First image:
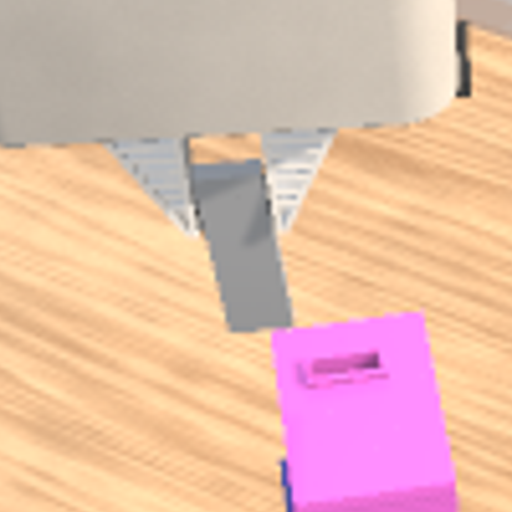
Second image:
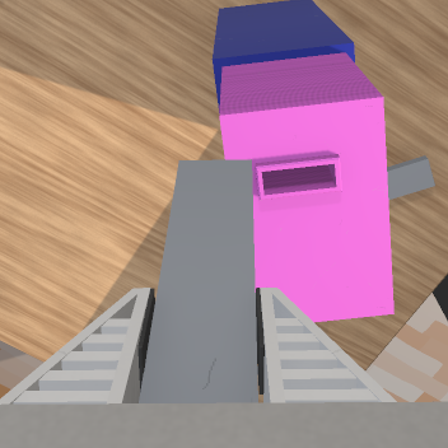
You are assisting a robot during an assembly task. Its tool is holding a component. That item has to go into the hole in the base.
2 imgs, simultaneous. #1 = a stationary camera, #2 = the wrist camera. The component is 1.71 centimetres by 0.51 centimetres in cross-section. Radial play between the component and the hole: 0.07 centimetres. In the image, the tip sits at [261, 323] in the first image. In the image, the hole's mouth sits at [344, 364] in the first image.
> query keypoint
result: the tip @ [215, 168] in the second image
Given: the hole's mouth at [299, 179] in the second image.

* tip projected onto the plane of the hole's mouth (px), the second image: [216, 153]
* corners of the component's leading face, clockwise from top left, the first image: [229, 318], [294, 312], [294, 328], [229, 334]
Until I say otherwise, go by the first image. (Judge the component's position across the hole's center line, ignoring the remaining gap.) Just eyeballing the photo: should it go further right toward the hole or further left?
It should go further right.
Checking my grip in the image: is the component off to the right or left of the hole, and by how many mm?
Left, 20.0 mm
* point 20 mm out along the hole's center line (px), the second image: [308, 216]
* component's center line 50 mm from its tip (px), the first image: [234, 207]
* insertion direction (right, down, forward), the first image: [0.04, 0.69, 0.72]
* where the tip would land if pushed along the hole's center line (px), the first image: [266, 349]
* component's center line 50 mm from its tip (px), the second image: [204, 339]
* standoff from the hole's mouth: 9.5 mm
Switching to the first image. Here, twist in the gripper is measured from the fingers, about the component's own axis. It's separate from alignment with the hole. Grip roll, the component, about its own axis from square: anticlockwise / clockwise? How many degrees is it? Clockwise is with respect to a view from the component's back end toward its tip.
anticlockwise, 2°
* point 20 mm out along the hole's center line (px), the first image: [337, 309]
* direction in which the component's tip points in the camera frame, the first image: [0.04, 0.54, 0.84]
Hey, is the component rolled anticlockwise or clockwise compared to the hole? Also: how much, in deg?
clockwise, 5°
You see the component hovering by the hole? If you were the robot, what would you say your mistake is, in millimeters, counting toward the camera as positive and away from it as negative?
-9.5 mm
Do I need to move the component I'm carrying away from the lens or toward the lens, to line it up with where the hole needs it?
I need to move it toward the lens.
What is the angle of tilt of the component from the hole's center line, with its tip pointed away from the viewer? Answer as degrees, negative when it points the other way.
11
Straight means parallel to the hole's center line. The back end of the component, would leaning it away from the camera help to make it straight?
Yes
